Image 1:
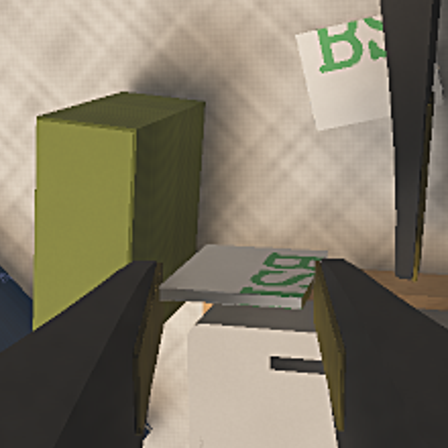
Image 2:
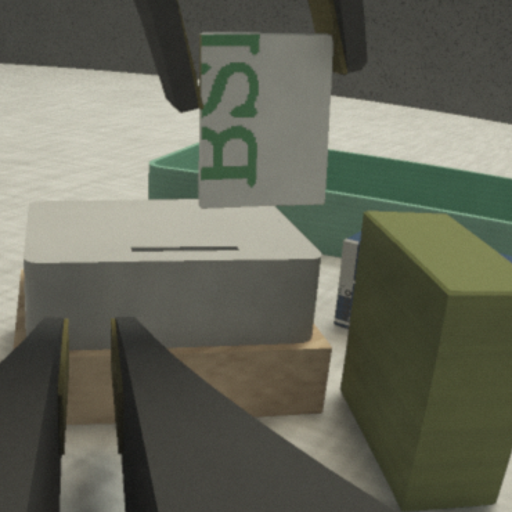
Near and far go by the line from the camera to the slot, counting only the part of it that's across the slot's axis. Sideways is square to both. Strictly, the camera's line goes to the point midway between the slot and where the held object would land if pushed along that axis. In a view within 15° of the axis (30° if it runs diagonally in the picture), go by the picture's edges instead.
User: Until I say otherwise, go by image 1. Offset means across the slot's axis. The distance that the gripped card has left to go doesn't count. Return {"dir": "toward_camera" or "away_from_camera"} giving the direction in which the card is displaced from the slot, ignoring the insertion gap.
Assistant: {"dir": "toward_camera"}

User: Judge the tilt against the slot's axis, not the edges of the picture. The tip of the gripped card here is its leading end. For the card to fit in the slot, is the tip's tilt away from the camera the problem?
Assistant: Yes

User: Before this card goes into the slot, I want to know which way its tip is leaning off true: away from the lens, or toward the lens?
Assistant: Away from the lens

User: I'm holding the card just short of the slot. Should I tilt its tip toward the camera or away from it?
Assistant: Toward the camera.

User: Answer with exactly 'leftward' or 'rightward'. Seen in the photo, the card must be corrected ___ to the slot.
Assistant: rightward

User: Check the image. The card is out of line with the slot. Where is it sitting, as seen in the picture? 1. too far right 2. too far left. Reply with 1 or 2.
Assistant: 2
